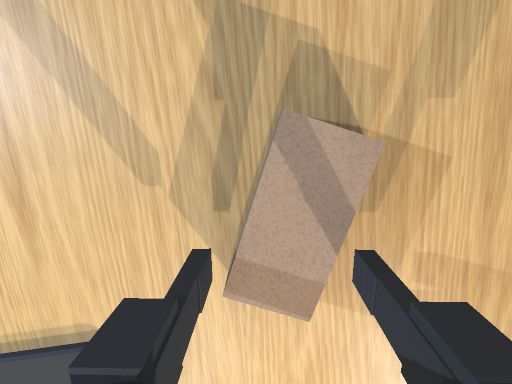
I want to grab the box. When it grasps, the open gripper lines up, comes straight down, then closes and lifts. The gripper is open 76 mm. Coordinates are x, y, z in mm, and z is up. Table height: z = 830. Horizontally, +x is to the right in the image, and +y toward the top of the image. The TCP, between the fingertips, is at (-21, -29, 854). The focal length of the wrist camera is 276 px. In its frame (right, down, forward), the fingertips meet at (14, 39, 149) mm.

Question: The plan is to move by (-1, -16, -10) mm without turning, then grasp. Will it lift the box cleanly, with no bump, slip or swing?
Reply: Yes.

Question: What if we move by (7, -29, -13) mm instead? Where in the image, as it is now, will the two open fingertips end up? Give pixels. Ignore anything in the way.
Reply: (228, 296) and (353, 298)
